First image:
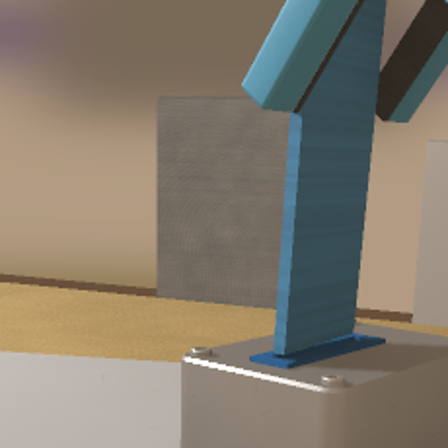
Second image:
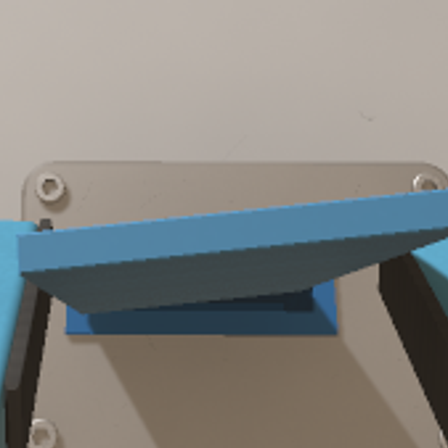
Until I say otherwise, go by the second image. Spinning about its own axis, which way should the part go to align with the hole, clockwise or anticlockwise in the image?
It should go clockwise.
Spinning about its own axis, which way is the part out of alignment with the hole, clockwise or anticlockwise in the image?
It's out anticlockwise.
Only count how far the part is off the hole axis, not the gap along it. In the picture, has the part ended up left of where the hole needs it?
Yes
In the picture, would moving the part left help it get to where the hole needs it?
No
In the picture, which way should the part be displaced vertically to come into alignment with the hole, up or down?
Down
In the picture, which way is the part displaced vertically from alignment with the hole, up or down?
Up
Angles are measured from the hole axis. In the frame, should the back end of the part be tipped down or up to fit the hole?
up
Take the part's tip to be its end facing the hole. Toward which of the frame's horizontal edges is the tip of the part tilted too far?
Toward the top edge
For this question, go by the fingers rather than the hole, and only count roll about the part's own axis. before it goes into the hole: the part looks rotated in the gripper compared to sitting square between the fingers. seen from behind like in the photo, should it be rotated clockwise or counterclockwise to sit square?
clockwise
